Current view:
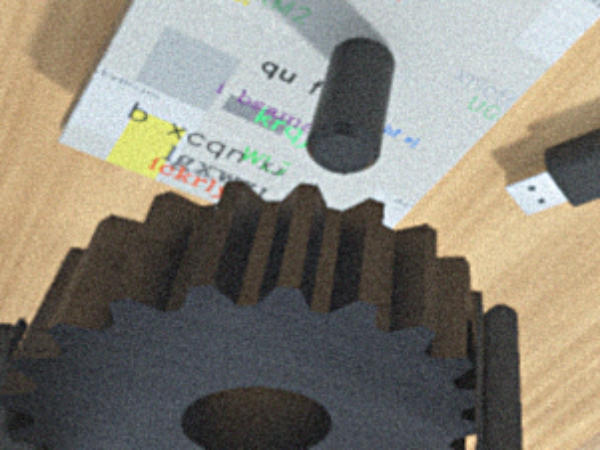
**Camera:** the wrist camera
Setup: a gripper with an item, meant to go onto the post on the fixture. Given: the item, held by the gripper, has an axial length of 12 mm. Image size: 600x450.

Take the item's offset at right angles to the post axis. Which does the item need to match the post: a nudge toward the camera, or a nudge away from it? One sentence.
It needs a nudge away from the camera.
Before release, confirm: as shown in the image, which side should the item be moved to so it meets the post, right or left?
Right
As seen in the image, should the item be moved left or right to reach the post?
Right
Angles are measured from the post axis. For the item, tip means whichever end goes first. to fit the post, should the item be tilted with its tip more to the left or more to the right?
right
